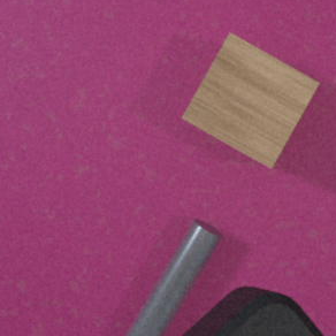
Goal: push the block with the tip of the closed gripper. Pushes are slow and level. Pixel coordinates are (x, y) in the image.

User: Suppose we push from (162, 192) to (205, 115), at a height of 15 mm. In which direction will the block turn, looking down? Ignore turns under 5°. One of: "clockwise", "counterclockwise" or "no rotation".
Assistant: clockwise
